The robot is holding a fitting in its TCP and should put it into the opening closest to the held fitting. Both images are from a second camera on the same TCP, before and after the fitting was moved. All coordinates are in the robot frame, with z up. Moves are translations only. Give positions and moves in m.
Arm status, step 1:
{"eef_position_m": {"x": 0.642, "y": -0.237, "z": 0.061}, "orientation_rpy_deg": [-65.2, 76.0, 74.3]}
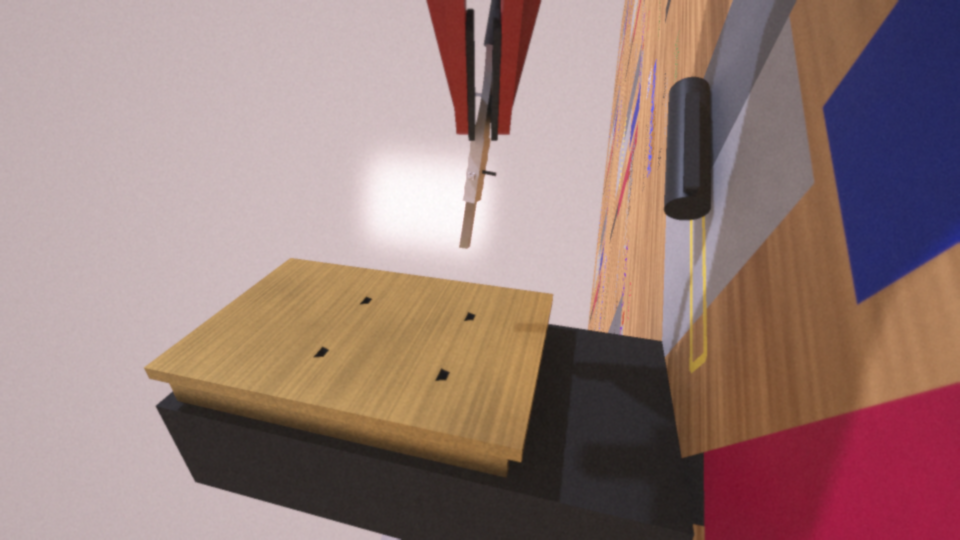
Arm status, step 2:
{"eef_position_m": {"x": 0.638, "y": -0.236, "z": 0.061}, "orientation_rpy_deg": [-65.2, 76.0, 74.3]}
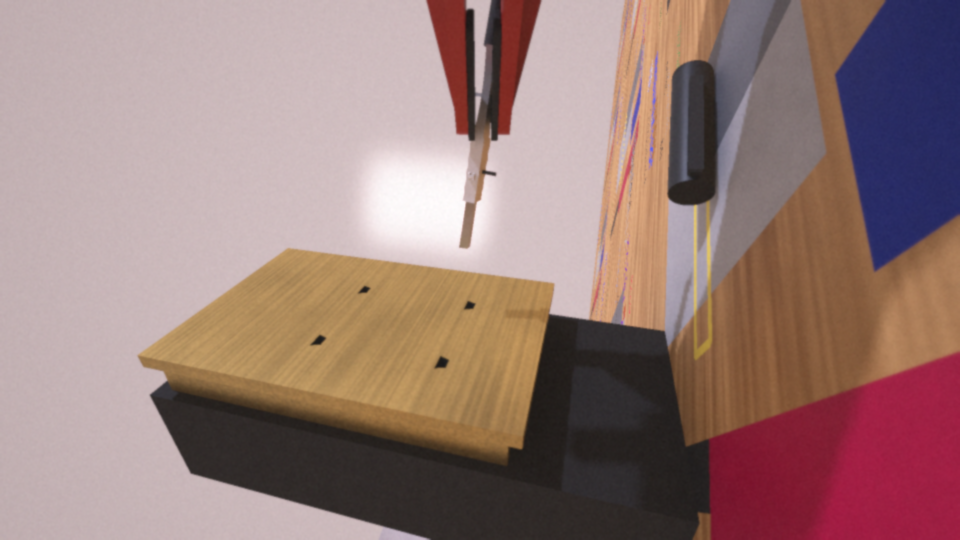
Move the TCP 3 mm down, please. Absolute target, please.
{"x": 0.638, "y": -0.236, "z": 0.058}
